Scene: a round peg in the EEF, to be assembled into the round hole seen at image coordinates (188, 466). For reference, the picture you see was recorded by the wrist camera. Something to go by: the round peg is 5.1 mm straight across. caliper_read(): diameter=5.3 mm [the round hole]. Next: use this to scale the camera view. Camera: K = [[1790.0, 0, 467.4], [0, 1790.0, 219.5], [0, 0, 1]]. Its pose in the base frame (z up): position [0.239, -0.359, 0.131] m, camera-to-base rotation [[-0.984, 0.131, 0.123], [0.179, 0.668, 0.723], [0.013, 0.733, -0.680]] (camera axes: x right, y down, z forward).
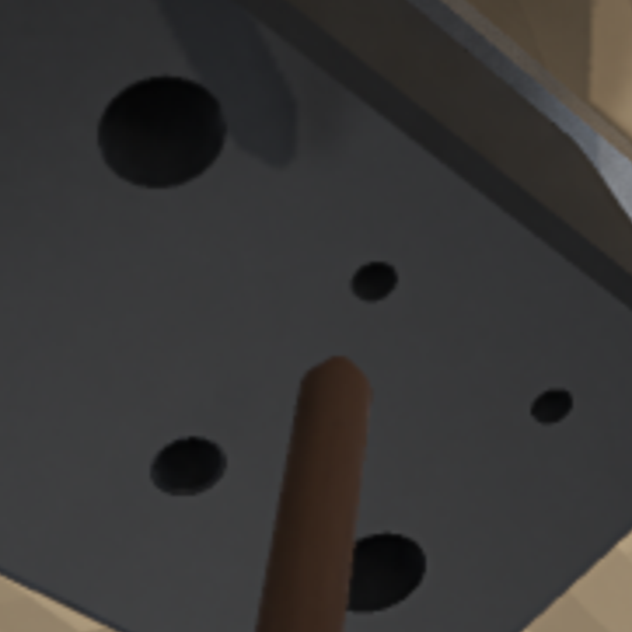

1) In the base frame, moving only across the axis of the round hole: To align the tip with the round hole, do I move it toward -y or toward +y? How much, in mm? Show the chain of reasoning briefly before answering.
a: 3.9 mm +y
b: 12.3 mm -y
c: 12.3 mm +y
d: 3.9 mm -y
Move to the right ≈ -12.8 mm, along [-0.95, 0.08, -0.30]
Move away from the viewer ≈ 13.6 mm, along [0.02, 0.98, 0.20]
y: -12.8 × 0.08 + 13.6 × 0.98 = 12.3 mm
So: c
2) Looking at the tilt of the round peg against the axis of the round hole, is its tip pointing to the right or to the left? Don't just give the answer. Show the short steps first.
Tip at (339, 367)
20 mm back along its center line: (311, 553)
If it were straight, that would be at (411, 557)
The difference has a component of 94.8 px to the left
At about 16.39 px/mm, that's 94.8 / 16.39 = 5.8 mm
Its tail end leans asin(5.8 / 20) = 17° that way, so its tip points to the right
So: Right
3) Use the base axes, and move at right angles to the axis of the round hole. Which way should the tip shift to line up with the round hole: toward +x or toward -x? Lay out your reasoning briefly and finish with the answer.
Move to the right ≈ -12.8 mm, along [-0.95, 0.08, -0.30]
Move away from the viewer ≈ 13.6 mm, along [0.02, 0.98, 0.20]
x: -12.8 × -0.95 + 13.6 × 0.02 = 12.4 mm
So: +x
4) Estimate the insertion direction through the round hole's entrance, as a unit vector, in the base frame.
[0.31, 0.19, -0.93]
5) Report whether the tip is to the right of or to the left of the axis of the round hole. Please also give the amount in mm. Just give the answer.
12.8 mm right
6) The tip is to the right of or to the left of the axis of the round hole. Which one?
Right
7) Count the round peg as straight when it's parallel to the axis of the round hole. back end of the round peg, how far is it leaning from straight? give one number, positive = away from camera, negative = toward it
-6°
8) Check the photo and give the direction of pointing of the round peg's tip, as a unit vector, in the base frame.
[0.02, 0.30, -0.95]
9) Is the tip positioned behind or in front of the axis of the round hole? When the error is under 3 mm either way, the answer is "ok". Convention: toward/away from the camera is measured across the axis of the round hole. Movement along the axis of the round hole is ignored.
In front
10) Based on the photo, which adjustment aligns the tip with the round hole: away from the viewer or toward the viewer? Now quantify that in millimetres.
13.6 mm away
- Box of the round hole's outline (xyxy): [155, 440, 221, 492]
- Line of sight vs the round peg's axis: 35°
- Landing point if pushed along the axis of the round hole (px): (307, 284)
